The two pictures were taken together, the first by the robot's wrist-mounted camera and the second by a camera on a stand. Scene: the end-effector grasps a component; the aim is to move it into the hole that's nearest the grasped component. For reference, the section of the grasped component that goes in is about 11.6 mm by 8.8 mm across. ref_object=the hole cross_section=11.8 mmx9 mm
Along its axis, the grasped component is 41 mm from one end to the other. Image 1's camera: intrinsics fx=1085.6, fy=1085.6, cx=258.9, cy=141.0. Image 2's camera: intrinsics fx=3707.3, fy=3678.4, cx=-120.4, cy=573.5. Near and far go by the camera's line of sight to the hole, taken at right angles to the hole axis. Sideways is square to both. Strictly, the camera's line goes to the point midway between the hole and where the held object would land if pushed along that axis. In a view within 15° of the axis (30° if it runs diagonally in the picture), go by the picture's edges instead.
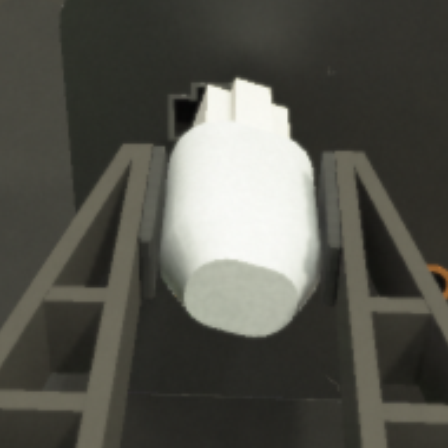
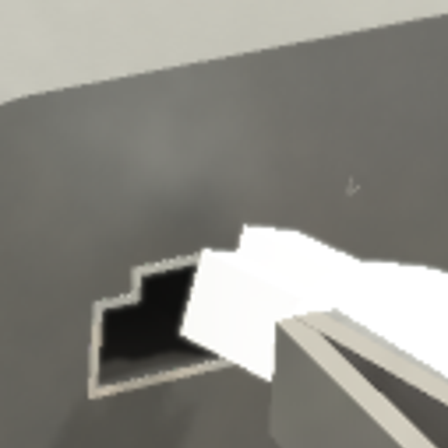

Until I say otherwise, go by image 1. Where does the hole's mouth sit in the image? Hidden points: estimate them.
x=214, y=119

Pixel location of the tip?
x=240, y=115

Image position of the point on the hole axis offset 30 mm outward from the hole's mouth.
x=202, y=260

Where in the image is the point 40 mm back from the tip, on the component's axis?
x=241, y=295

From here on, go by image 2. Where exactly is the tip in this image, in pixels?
x=250, y=297

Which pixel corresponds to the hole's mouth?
x=164, y=334

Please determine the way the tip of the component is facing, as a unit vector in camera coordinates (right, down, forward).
[-0.51, -0.35, 0.79]

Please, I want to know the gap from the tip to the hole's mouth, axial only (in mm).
5 mm

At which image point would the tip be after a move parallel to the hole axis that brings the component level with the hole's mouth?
x=211, y=269

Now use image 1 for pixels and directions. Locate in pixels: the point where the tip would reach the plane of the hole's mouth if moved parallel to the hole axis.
x=241, y=93

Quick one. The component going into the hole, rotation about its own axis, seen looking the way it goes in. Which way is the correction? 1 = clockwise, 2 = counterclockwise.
2

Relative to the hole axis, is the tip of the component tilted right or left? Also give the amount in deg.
left, 1°

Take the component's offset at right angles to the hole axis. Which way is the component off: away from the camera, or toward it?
toward

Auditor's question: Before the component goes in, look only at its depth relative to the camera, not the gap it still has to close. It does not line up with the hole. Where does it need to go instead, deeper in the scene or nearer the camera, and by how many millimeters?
Deeper in the scene, 5 mm

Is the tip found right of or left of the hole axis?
right

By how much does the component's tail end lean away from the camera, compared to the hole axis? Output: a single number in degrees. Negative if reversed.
-7

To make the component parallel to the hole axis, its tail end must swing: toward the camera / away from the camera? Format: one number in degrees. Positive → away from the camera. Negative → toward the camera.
7
